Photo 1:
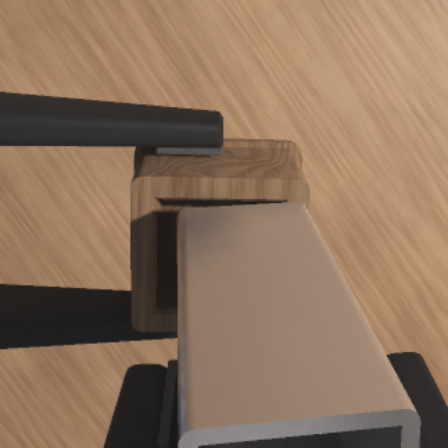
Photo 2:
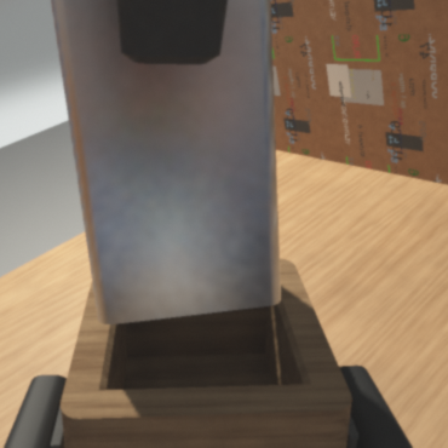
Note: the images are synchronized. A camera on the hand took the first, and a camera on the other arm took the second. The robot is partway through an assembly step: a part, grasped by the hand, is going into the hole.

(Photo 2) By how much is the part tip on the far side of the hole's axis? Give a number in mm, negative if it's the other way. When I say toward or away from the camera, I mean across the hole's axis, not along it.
+5.6

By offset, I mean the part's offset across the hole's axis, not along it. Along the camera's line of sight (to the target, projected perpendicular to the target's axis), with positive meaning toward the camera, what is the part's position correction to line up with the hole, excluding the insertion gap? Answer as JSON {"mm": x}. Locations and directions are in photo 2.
{"mm": 5.6}

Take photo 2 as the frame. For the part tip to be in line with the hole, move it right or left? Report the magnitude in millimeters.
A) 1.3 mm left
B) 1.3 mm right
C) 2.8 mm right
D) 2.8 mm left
C

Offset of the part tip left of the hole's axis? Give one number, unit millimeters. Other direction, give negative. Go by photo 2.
+2.8

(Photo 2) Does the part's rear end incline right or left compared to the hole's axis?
Left

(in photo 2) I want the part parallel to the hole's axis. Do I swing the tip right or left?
Left

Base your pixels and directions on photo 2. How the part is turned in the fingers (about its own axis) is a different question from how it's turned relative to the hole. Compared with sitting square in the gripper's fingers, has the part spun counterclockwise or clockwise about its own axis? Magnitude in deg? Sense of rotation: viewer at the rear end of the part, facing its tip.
Clockwise, 1 degree

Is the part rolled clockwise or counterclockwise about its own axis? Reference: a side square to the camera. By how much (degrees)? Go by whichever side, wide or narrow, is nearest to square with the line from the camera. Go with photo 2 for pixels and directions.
Counterclockwise, 2 degrees

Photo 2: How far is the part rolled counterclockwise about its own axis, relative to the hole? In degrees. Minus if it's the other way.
+3

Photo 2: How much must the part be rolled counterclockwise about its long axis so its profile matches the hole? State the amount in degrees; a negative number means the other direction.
-3

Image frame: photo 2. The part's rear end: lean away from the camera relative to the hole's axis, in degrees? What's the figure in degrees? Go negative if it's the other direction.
+3

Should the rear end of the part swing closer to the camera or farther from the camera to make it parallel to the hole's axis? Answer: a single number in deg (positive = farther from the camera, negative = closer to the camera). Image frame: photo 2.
-3
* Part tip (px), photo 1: [243, 264]
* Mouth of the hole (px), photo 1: [218, 258]
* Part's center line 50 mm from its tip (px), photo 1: [278, 418]
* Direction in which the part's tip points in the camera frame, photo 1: [-0.12, -0.23, 0.97]
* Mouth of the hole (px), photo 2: [199, 321]
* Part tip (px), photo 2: [183, 269]
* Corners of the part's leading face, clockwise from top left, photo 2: [107, 243], [247, 228], [284, 304], [96, 326]
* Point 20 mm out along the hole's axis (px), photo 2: [198, 220]
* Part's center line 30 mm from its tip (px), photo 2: [169, 111]
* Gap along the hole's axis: 7.3 mm
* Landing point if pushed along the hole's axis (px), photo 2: [184, 303]
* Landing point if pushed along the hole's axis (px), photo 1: [241, 249]
